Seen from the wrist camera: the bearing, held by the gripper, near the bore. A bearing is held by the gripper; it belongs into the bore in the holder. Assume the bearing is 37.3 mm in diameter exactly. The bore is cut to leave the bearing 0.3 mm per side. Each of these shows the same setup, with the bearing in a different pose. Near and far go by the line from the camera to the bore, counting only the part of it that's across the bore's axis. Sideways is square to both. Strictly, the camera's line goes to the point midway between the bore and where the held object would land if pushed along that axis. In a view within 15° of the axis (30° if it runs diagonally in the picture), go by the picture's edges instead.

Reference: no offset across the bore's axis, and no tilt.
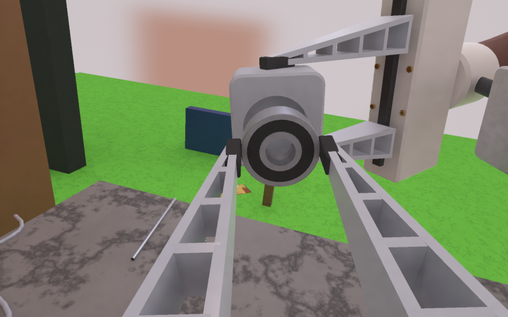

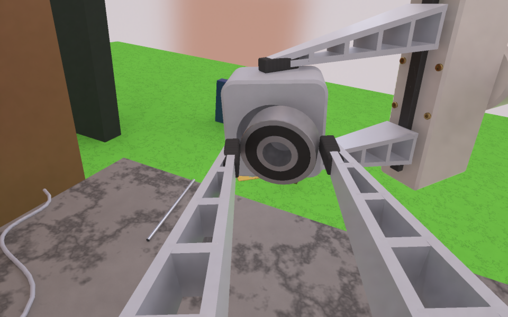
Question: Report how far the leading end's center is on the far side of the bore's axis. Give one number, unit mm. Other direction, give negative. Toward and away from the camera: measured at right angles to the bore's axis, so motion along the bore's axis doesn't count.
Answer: -3
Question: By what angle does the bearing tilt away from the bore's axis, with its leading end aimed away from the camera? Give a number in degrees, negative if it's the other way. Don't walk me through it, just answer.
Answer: -8
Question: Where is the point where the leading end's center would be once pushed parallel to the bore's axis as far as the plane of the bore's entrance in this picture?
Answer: [282, 135]

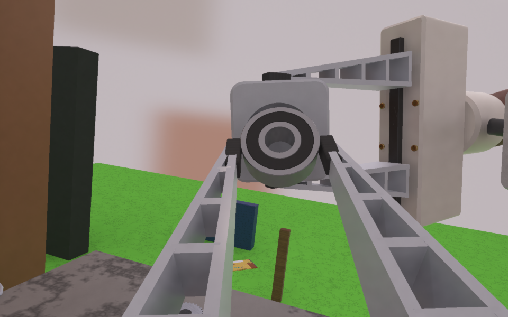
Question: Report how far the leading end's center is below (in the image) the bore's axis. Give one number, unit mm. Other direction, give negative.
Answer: 7
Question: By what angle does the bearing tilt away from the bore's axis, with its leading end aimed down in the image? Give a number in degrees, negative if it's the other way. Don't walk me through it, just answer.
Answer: 33
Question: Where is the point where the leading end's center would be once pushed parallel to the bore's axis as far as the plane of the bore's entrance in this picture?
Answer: [279, 151]

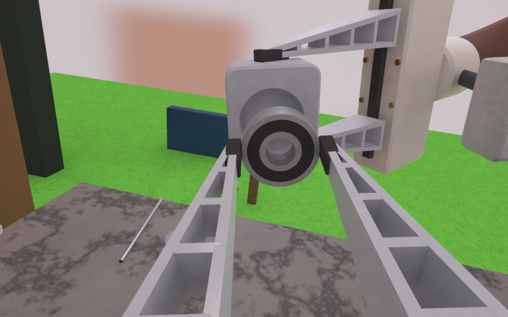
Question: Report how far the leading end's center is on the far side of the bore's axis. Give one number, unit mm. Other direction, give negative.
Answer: 4
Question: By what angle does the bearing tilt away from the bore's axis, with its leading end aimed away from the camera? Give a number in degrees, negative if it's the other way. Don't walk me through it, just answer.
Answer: 2
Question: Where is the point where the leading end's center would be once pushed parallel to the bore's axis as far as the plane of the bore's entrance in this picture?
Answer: [273, 127]

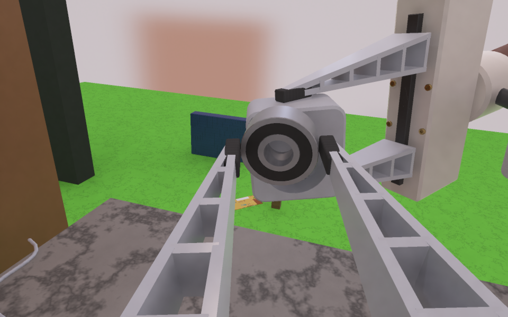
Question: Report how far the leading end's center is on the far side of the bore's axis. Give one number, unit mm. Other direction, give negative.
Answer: -19
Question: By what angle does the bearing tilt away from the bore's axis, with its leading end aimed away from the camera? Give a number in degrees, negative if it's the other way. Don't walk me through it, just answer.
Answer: -4
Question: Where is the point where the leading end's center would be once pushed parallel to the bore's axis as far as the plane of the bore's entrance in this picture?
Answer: [280, 134]

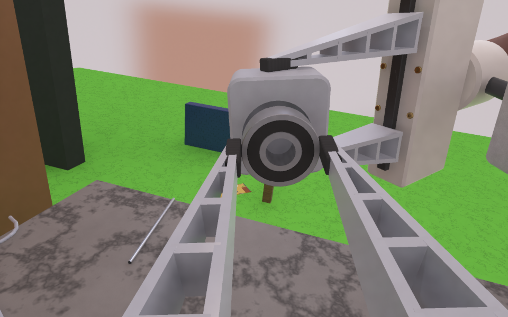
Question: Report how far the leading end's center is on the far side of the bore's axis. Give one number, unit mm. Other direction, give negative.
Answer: 0
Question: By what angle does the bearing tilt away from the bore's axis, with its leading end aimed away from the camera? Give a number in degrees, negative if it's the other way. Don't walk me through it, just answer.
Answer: 0
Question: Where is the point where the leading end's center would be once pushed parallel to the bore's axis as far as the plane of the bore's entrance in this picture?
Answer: [277, 134]

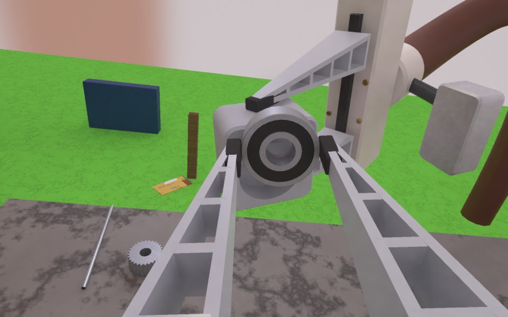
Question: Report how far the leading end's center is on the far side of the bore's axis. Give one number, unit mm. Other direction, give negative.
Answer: -19
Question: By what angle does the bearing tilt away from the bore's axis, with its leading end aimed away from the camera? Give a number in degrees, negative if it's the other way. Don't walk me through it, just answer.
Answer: 15
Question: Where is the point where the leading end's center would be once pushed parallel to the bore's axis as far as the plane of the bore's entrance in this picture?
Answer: [273, 135]

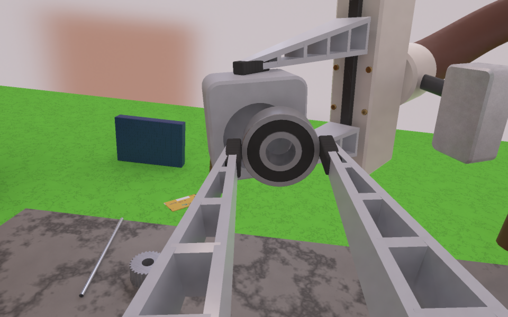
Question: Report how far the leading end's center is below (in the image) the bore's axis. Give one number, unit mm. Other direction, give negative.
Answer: -1
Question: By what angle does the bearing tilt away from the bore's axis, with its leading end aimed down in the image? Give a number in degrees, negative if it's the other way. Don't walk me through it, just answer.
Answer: 0
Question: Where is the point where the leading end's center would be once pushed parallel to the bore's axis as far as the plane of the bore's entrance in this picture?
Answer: [273, 135]
